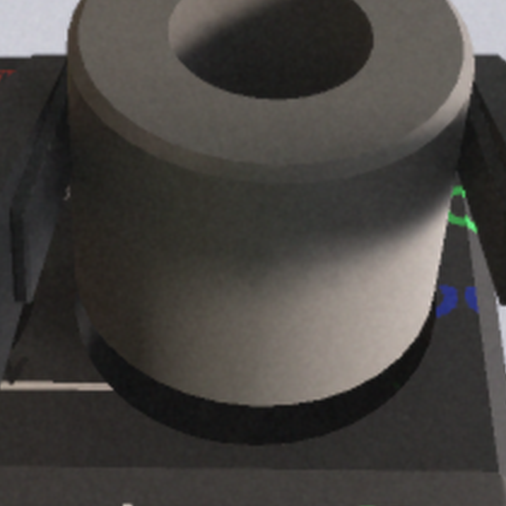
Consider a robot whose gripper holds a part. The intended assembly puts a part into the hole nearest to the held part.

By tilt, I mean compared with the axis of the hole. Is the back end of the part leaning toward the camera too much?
No
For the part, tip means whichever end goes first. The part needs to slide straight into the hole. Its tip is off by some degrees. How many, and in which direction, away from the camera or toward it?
2.0 degrees, toward the camera.
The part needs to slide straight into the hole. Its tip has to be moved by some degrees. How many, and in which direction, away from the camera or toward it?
2.0 degrees, away from the camera.
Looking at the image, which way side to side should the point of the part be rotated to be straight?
Right
